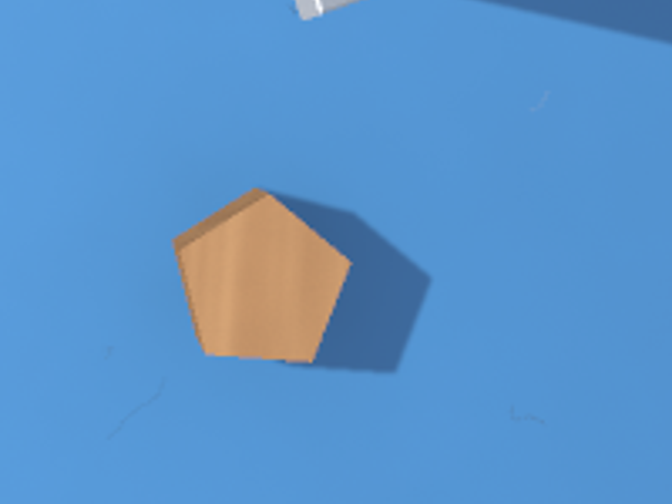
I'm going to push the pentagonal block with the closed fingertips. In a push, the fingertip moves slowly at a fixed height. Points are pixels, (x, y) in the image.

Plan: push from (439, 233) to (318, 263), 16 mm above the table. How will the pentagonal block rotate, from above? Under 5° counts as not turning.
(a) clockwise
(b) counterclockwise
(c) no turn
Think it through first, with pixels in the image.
In the image, it goes mostly left.
The center of mass is at (256, 277).
The push's line passes through the center of mass.
Pushing left, through the center of mass, slides it with almost no turn.
Answer: c
